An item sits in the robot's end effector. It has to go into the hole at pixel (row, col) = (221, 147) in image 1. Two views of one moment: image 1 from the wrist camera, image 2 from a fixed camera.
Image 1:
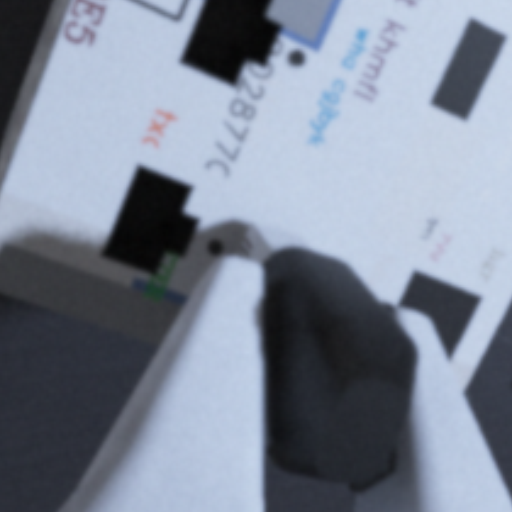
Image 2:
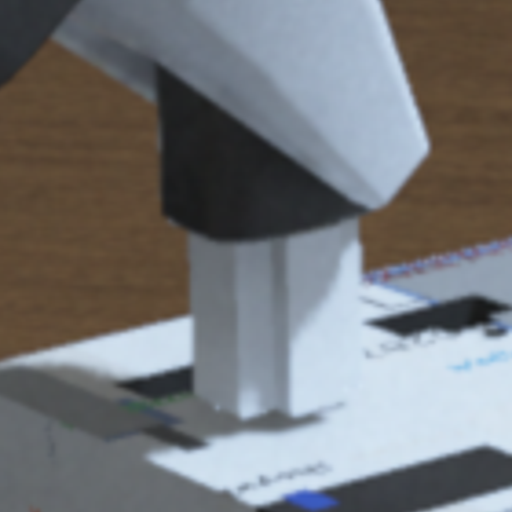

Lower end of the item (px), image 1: [259, 272]
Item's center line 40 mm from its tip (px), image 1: [361, 429]
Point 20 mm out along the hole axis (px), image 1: [158, 277]
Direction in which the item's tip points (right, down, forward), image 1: [-0.34, -0.42, 0.84]
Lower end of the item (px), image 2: [278, 391]
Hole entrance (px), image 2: [194, 376]
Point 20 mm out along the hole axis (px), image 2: [174, 138]
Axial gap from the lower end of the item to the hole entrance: 1.8 mm
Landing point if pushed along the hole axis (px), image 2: [280, 413]
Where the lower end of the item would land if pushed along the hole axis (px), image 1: [257, 267]

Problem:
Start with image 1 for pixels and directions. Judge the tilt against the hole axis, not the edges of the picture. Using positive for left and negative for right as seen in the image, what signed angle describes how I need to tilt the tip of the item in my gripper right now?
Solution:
-4°

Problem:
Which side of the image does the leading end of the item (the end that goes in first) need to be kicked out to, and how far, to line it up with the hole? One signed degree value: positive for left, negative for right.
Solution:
-4°

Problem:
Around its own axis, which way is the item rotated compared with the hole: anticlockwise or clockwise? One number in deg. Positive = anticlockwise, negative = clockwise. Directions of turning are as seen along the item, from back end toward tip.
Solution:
2

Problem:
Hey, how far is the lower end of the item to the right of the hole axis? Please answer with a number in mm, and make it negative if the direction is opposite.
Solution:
10.6

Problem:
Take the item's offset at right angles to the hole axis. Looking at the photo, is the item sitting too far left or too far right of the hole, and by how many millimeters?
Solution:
Too far right, 10.6 mm

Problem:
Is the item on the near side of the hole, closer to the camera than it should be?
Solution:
No

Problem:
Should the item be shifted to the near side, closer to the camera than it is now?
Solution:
Yes

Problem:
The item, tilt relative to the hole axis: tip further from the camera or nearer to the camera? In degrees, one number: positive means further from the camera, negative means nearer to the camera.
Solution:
-3

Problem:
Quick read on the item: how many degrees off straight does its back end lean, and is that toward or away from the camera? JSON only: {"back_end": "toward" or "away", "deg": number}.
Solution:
{"back_end": "away", "deg": 3}
